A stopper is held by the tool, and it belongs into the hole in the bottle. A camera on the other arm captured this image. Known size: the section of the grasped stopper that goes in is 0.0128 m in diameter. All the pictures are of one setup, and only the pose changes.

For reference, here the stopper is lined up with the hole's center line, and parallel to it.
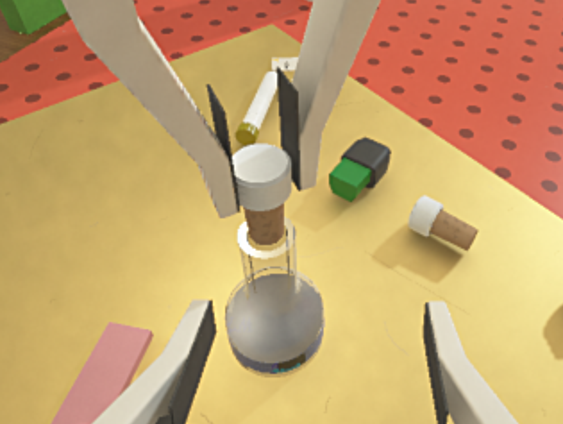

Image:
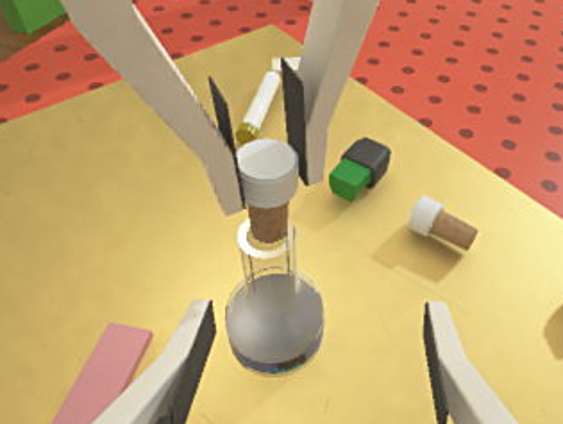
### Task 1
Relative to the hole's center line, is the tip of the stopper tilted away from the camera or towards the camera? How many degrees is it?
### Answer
away, 1 deg

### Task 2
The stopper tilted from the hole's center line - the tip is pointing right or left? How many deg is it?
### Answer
left, 2 deg

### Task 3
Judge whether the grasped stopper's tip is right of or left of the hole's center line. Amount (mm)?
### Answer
right, 0.9 mm

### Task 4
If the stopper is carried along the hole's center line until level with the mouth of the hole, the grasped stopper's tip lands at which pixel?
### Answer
x=270, y=239

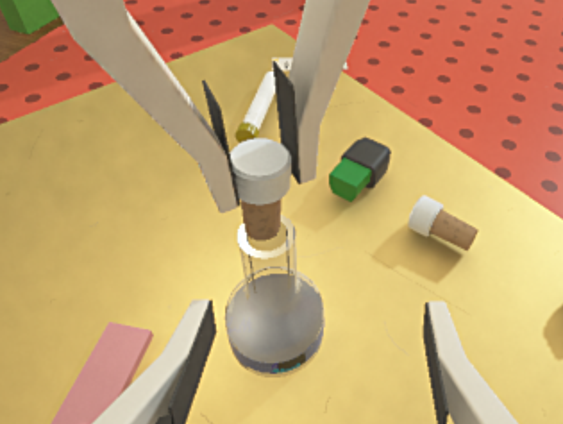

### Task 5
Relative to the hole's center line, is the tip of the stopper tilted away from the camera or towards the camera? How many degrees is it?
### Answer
towards, 1 deg

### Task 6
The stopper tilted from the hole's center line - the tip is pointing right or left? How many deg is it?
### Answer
left, 3 deg

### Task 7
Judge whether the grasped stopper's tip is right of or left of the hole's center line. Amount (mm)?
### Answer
left, 1.2 mm

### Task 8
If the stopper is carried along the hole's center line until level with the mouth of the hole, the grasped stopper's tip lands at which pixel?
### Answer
x=262, y=231

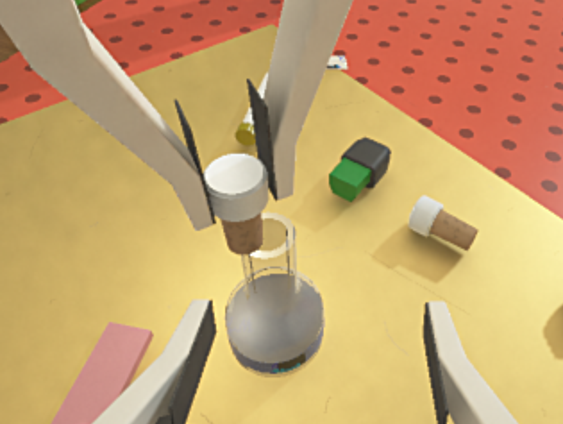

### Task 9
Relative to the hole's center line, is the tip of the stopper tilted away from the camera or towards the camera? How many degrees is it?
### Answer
0 deg

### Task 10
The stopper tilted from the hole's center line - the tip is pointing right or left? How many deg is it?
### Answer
0 deg

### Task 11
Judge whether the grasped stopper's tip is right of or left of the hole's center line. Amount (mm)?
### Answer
left, 7.2 mm

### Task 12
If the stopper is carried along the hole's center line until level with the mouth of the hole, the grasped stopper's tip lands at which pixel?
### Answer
x=245, y=240
